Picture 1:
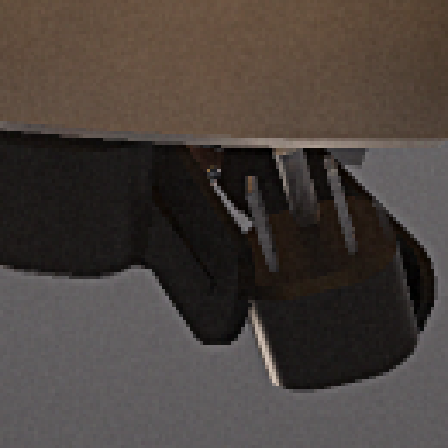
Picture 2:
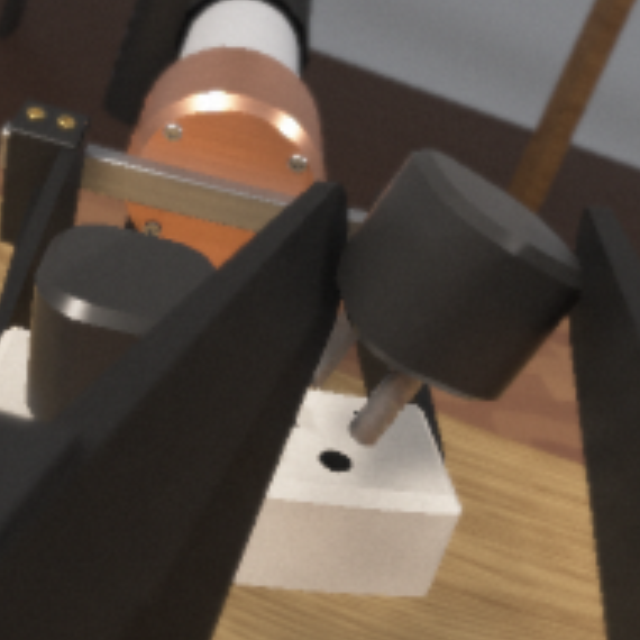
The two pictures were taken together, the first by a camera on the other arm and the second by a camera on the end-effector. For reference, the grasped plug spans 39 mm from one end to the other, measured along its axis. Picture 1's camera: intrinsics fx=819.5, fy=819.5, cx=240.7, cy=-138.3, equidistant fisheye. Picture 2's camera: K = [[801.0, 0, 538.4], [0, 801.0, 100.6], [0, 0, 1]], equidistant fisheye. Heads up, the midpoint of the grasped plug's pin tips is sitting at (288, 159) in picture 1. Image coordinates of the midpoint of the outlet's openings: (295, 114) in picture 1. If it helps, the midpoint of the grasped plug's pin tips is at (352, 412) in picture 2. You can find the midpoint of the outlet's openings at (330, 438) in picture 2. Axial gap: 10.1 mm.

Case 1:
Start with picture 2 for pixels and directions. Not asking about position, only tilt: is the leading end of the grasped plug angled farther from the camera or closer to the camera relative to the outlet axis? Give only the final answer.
closer

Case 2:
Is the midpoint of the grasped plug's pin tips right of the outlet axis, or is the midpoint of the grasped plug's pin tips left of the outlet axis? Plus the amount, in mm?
right, 2.1 mm

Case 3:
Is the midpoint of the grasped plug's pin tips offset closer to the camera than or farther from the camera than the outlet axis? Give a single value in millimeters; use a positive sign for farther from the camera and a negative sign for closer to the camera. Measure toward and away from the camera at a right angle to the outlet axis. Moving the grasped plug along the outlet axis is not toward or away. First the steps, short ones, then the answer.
Picture 2: leading end at (352, 412), outlet at (330, 438)
Picture 1: leading end at (288, 159), outlet at (295, 114)
Let g be the gap along the axis, d the offset away from picture 2's camera, and s the offset to the right in picture 2
s ≈ 2.1 mm
In picture 2 it looks 4.8 mm out along the axis: 0.81 g + 0.58 d - 0.01 s = 4.8
In picture 1 it looks -0.5 mm across the axis (right is positive): 0.42 d + 0.91 s = -0.5
Solving: g = 10.1 mm, d = -5.7 mm
Answer: -5.7

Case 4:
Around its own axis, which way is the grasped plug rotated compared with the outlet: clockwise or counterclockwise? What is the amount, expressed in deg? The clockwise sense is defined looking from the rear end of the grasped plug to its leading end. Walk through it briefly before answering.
Across its leading end, its midline runs from (312, 395) to (391, 427)
Matched to the outlet, that would run from (311, 393) to (391, 429)
So it's rolled about 3° counterclockwise
Answer: counterclockwise, 3°

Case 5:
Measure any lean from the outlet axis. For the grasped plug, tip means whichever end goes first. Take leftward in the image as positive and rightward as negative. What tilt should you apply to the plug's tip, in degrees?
-18°
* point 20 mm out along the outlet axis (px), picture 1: (285, 231)
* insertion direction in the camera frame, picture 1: [0.05, -1.00, -0.04]
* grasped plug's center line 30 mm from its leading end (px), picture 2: (469, 258)
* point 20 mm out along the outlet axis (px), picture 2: (361, 335)
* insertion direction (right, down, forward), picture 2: [-0.33, 0.93, 0.14]
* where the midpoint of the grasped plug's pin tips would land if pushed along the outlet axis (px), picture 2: (337, 462)
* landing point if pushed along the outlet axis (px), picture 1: (292, 101)
